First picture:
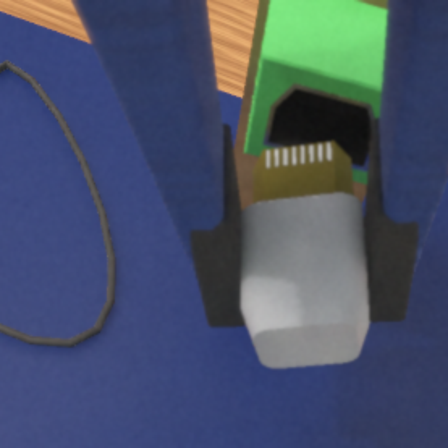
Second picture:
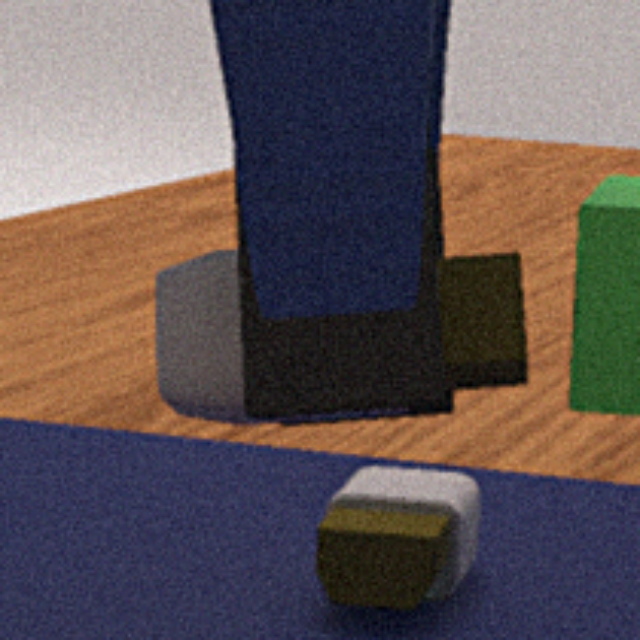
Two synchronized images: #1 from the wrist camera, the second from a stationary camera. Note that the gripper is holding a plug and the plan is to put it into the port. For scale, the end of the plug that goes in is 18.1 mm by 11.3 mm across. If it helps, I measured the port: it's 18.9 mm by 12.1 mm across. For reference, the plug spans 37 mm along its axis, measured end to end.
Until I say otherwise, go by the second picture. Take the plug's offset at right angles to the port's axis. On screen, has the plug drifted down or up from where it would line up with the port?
Down
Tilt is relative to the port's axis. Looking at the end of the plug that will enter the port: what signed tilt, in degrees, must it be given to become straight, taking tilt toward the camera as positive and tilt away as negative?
7.3°
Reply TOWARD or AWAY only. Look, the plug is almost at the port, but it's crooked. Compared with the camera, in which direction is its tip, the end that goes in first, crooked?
AWAY
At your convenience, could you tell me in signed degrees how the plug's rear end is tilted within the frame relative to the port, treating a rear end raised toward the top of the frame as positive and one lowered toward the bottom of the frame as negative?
-8.1°
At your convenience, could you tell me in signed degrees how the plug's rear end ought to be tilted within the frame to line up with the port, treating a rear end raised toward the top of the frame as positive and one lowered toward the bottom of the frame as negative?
+8.1°
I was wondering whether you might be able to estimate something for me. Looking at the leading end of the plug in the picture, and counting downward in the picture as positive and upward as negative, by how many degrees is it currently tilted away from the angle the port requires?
-8.1°
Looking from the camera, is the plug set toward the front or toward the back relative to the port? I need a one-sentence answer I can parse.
It is set toward the back.
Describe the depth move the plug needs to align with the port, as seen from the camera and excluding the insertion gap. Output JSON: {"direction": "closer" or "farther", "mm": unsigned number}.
{"direction": "closer", "mm": 3}
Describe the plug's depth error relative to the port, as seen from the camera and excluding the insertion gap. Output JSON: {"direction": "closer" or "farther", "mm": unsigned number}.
{"direction": "farther", "mm": 3}
